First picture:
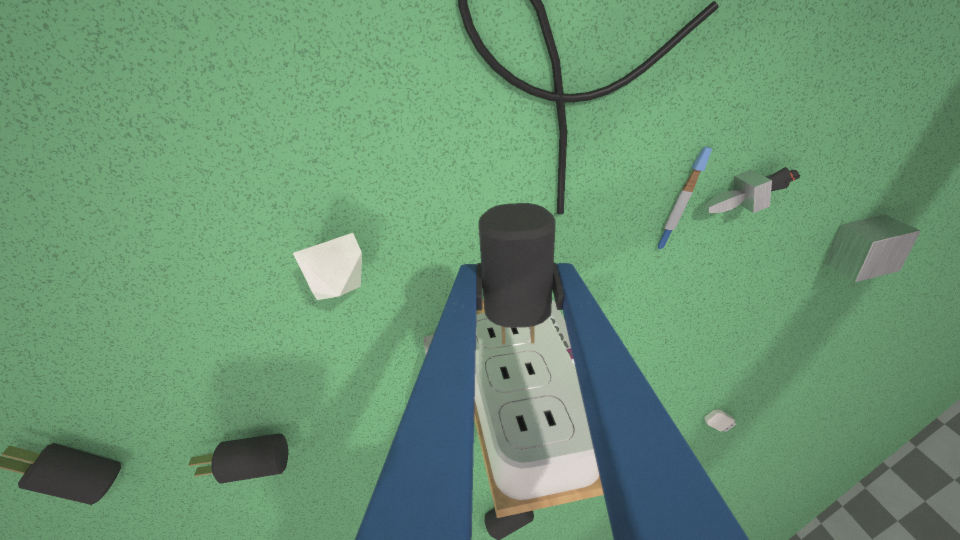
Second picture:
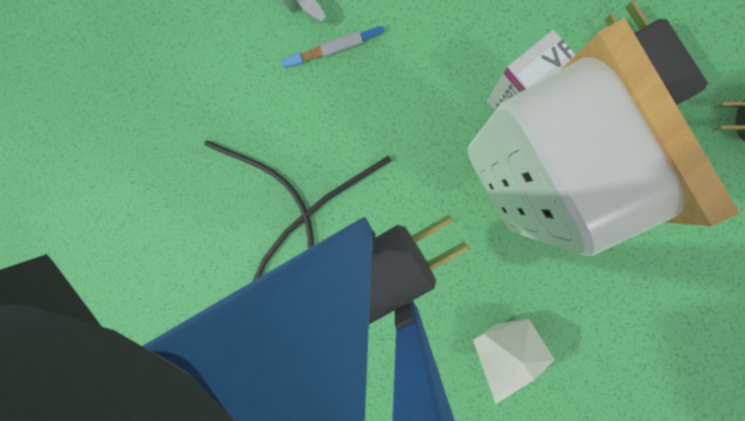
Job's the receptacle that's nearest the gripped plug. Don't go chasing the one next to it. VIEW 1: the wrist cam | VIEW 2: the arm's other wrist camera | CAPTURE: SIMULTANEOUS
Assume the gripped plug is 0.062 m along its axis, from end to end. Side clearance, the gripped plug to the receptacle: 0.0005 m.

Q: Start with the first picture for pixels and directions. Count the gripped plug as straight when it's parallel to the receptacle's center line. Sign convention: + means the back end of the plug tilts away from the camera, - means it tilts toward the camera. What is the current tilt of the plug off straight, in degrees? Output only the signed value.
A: -2
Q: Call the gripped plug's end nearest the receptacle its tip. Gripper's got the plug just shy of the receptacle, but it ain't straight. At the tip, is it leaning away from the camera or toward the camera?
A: Away
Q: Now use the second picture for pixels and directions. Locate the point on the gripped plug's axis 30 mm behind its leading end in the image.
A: (392, 269)
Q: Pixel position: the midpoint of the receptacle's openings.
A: (513, 197)
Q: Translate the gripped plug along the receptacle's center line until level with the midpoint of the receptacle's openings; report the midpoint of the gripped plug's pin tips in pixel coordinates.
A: (518, 201)
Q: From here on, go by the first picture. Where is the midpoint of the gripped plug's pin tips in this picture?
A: (517, 339)
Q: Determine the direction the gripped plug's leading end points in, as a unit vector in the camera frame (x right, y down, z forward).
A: [0.06, 0.82, 0.57]
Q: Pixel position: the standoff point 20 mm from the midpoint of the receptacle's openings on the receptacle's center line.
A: (518, 340)
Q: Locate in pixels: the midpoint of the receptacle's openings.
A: (517, 370)
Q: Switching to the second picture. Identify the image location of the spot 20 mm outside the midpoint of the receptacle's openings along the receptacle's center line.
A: (466, 221)
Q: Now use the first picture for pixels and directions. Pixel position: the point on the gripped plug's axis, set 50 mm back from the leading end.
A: (516, 245)
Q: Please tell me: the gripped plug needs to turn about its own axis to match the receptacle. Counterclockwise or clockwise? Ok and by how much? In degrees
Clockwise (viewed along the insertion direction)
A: counterclockwise, 12°
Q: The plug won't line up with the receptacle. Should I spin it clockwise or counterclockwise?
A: Spin it 12° counterclockwise.
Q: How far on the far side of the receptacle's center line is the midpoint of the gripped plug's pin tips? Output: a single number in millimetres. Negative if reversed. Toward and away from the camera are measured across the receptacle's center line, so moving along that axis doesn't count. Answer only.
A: -4.5
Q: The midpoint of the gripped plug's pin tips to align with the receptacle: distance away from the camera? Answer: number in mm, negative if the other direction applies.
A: +4.5
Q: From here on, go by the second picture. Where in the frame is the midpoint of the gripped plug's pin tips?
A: (459, 231)
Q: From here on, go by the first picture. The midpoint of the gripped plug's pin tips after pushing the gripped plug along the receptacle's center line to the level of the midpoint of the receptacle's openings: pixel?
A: (516, 377)
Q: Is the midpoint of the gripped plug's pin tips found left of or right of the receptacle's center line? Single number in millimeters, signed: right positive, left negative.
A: -0.5
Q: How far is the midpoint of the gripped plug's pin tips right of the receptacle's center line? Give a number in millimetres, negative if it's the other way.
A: -0.5
